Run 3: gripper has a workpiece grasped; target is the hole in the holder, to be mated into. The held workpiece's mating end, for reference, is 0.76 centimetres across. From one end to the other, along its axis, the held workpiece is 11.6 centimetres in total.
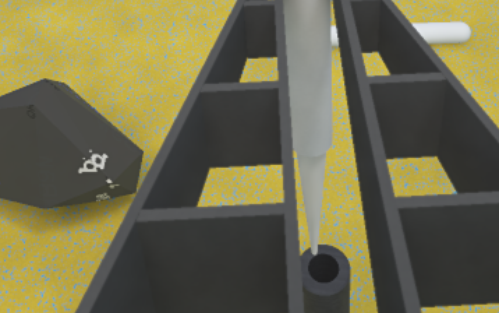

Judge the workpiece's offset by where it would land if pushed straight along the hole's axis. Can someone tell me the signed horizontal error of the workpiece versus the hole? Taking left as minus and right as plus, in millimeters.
-2 mm

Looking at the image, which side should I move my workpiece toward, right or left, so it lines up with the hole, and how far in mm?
Right, 2 mm
